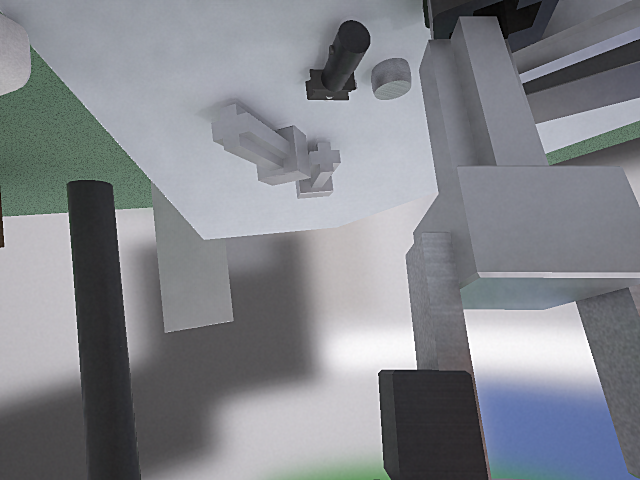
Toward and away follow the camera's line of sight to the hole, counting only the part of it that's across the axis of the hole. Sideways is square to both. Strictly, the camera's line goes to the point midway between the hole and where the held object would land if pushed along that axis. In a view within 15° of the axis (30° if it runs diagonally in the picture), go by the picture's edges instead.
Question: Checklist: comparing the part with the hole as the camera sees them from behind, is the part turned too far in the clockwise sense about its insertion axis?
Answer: Yes
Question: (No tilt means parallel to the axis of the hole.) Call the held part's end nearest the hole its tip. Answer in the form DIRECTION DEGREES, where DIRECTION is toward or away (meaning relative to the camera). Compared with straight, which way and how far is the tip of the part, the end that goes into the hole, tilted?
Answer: away 21
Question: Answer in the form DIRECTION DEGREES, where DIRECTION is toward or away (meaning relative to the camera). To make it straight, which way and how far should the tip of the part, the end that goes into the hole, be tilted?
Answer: toward 21
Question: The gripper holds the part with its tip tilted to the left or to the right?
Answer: The tip is tilted to the left.
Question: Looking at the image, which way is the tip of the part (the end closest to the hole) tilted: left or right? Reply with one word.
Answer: left
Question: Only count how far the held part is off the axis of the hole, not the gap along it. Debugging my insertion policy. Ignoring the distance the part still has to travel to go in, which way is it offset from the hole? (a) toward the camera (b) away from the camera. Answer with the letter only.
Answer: a
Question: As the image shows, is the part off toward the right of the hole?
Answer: No
